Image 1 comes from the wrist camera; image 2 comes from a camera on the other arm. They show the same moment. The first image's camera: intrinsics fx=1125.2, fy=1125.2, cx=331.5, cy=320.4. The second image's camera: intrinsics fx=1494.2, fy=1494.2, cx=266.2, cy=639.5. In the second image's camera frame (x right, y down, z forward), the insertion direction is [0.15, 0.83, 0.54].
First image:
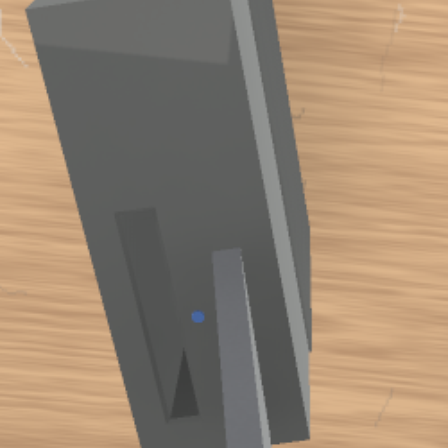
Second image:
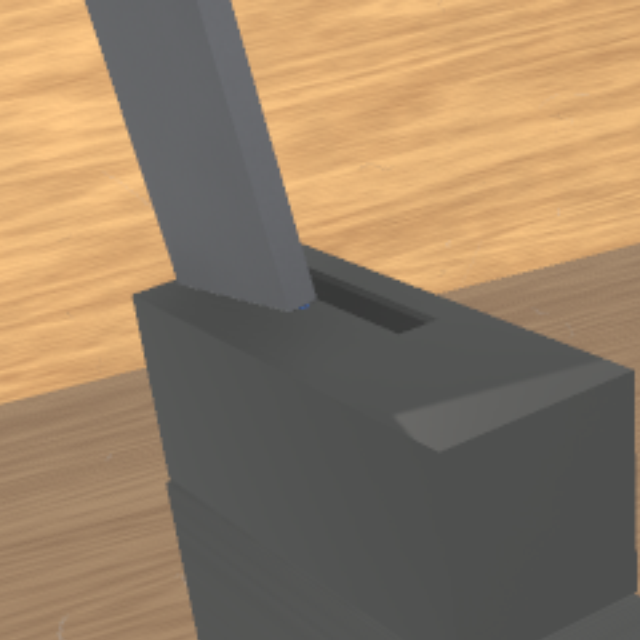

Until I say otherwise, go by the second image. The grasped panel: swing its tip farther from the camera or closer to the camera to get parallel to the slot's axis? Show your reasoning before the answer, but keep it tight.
If it were straight, the grasped panel would be seen about 70° from end-on
It's seen about 76° from end-on
Its rear end leans 76 - 70 = 6° farther from the camera, so its tip points closer to the camera
Answer: farther
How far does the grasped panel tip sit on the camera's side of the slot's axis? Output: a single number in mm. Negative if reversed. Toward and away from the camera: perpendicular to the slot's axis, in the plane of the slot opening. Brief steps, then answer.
The second image: tip at (243, 292), slot at (338, 293)
The first image: tip at (242, 346), slot at (161, 321)
Let g be the gap along the axis, d the offset away from the second image's camera, and s the offset to the right in the second image
s ≈ -13.1 mm
In the second image it looks 2.0 mm out along the axis: 0.94 g + 0.34 d + 0.01 s = 2.0
In the first image it looks 0.8 mm out along the axis: 0.47 g + 0.88 d - 0.08 s = 0.8
Solving: g = 2.9 mm, d = -1.8 mm
Answer: 1.8
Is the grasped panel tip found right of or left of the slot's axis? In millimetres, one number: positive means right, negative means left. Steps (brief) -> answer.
Tip at (243, 292), slot at (338, 293)
Gap along the axis ≈ 2.9 mm
Pushed straight in, it lands at (246, 312)
Its miss has a component of 93.9 px left
Scale that way ≈ 7.15 px/mm
Offset = 93.9 / 7.15 = 13.1 mm
Answer: -13.1
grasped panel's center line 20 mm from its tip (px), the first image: (250, 427)
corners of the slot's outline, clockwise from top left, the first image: (118, 215), (151, 211), (199, 417), (169, 421)
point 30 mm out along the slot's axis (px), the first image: (136, 422)
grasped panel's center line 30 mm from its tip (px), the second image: (174, 72)
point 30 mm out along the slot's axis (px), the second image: (310, 72)
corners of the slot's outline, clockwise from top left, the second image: (256, 270), (284, 260), (431, 319), (400, 331)
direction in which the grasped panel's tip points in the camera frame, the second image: [0.29, 0.85, 0.45]
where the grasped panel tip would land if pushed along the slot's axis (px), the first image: (243, 337)
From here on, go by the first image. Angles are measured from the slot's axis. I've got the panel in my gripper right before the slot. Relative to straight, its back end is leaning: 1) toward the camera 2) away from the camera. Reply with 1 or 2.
2
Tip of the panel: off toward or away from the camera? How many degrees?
Toward, 6°
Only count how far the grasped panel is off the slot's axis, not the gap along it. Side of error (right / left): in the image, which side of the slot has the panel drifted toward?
Right
